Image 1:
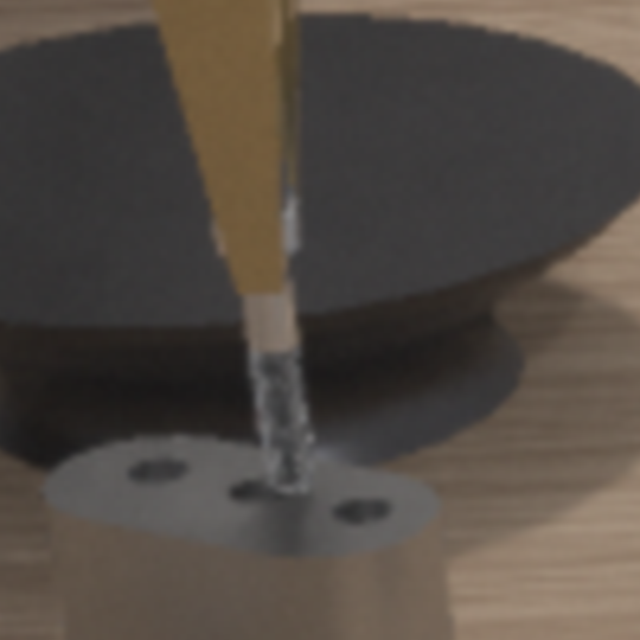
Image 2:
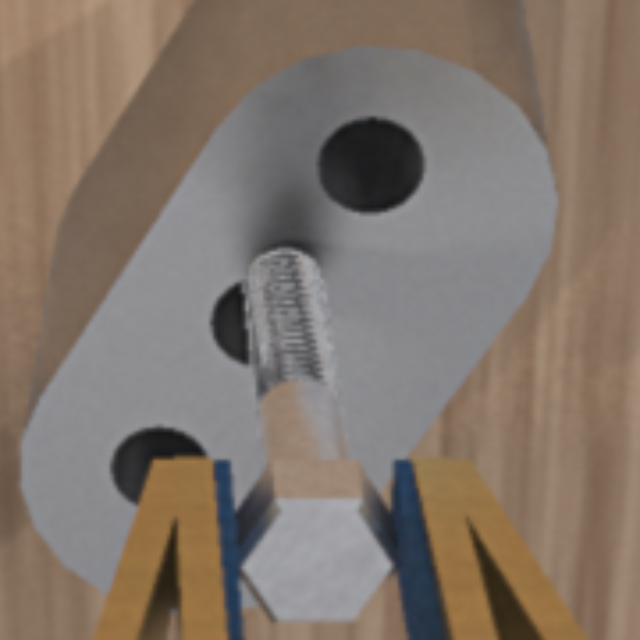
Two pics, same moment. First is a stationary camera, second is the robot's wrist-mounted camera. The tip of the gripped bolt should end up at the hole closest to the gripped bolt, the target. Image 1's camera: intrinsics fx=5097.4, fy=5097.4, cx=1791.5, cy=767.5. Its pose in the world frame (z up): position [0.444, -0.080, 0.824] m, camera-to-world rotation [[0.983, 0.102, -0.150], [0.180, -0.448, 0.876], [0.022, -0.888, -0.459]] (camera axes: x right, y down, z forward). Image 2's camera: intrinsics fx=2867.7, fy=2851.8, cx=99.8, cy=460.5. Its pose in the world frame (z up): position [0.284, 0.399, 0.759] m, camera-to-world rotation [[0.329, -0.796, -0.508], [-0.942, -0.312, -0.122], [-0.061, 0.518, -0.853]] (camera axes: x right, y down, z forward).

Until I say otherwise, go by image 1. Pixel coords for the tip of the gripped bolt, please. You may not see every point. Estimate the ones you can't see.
[291, 483]
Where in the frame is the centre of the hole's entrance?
[259, 490]
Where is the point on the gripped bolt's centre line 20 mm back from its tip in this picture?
[268, 309]
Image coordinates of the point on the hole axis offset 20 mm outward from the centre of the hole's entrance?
[236, 312]
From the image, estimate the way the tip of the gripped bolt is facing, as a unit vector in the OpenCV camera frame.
[-0.03, 0.86, 0.51]
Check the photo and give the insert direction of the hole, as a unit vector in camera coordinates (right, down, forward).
[-0.02, 0.89, 0.46]
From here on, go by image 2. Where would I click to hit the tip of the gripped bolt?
[283, 283]
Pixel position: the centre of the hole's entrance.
[262, 323]
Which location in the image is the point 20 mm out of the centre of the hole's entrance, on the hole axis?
[257, 491]
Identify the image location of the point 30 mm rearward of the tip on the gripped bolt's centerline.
[315, 547]
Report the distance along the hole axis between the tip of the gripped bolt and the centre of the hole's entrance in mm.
1.3 mm
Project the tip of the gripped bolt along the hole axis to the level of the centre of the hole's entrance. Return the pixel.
[283, 273]
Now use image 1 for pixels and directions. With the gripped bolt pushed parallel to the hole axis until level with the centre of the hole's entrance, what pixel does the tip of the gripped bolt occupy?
[293, 494]
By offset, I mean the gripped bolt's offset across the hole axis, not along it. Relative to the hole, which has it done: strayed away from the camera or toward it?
toward
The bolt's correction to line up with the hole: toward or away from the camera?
Away
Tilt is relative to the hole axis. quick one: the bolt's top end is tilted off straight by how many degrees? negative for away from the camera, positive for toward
+3°
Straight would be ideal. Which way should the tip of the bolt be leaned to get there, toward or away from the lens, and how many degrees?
Toward the lens, 3°
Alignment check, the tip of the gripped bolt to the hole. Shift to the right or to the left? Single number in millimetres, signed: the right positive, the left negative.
-3.3
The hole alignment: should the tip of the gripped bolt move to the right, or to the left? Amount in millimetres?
Left, 3.3 mm
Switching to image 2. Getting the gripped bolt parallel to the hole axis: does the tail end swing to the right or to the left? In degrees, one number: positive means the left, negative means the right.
4
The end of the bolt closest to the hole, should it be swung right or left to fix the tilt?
It should be swung right.
